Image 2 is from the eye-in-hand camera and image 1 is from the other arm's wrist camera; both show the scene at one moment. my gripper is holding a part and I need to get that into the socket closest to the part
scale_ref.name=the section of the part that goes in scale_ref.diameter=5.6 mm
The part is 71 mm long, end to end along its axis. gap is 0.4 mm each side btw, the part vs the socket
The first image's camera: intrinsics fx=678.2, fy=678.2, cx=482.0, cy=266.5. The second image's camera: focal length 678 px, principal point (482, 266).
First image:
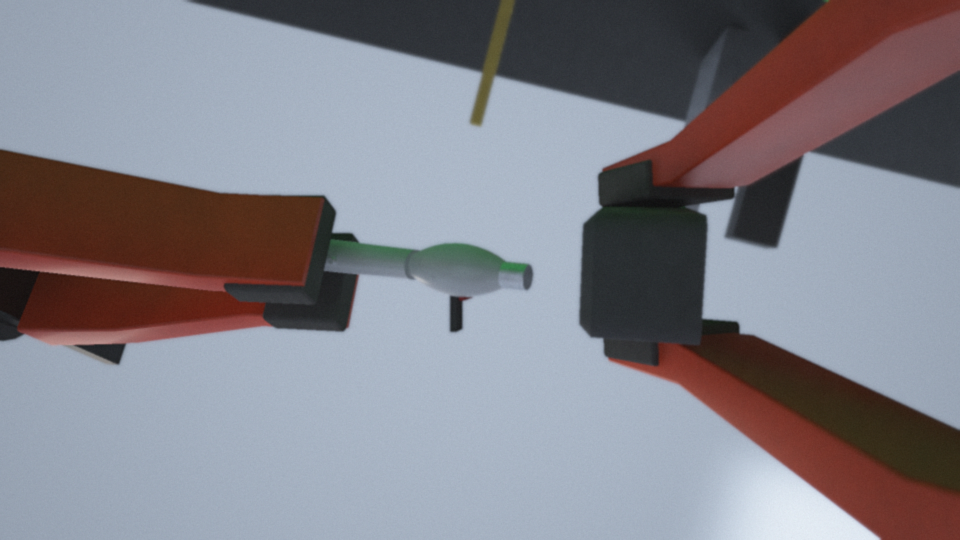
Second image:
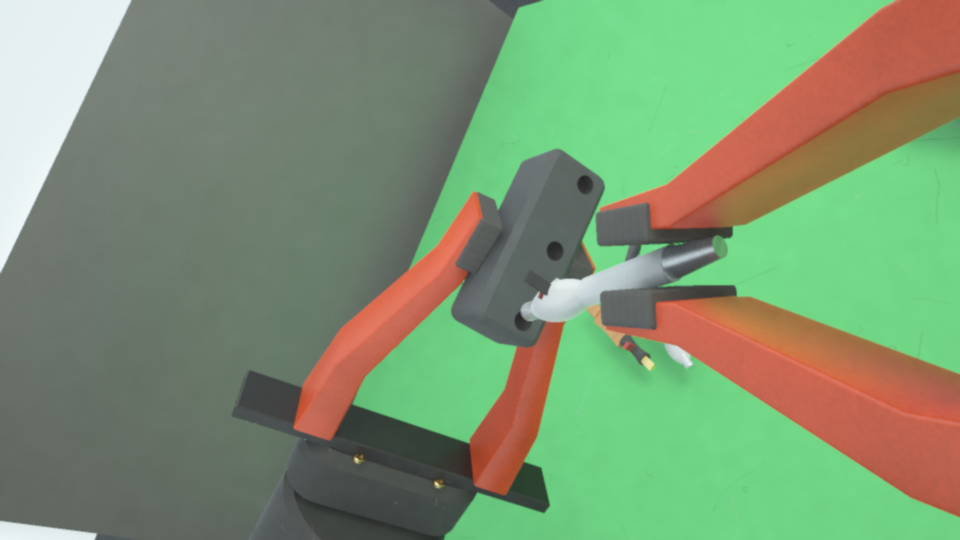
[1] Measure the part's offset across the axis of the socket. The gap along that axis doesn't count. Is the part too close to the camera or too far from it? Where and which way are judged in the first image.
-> Too far
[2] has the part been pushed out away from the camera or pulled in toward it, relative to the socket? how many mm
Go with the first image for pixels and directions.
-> pushed out away from the camera, 1.4 mm
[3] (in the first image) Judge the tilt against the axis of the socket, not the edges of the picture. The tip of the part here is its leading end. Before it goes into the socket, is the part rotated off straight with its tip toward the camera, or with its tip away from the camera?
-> It's rotated with its tip toward the camera.
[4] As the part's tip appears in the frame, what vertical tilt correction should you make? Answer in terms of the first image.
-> Tip tilted up
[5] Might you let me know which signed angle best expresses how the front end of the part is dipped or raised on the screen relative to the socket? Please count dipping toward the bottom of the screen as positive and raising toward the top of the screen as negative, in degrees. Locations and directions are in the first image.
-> +3°
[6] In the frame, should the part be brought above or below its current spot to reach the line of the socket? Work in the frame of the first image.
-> Above
